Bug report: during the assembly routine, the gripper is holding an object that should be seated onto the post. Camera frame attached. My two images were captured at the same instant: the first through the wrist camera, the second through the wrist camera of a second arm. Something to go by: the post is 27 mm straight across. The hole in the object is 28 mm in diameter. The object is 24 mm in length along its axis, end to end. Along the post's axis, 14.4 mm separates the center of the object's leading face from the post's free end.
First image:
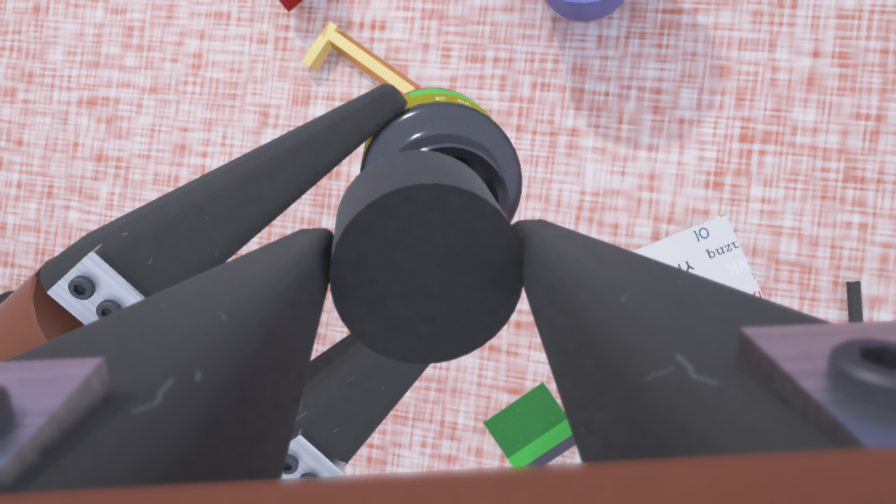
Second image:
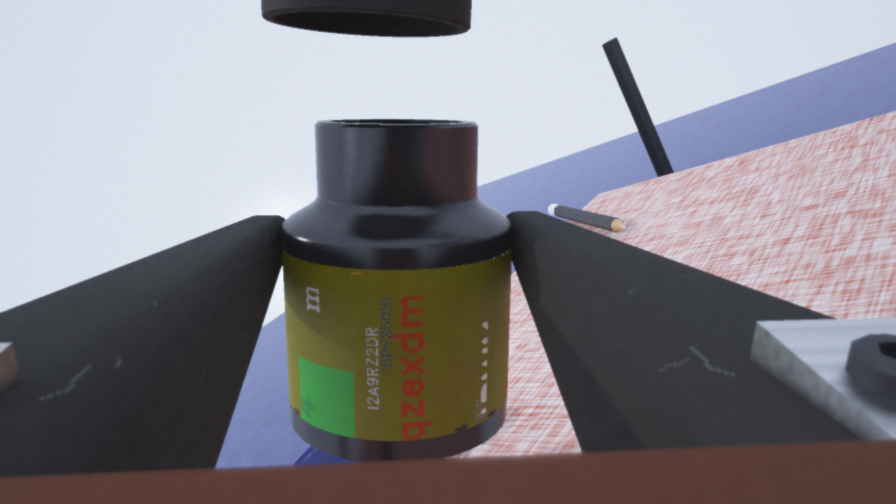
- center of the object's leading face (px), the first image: [417, 229]
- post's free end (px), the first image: [447, 206]
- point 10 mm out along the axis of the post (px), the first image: [451, 220]
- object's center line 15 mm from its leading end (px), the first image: [424, 258]
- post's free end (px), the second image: [397, 121]
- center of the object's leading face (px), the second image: [367, 25]
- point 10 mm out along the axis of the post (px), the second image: [396, 58]
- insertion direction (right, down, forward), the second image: [-0.01, 0.97, 0.23]
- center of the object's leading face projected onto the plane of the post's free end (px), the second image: [369, 122]
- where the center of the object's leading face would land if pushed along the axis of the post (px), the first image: [414, 208]

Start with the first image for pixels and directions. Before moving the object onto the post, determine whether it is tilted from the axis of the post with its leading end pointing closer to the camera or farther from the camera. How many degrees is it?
1° closer

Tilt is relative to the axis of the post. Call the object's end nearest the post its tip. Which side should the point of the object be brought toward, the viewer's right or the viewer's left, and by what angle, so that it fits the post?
The viewer's right, 2°

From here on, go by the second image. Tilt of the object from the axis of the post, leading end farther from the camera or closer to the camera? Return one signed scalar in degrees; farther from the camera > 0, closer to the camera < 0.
-1
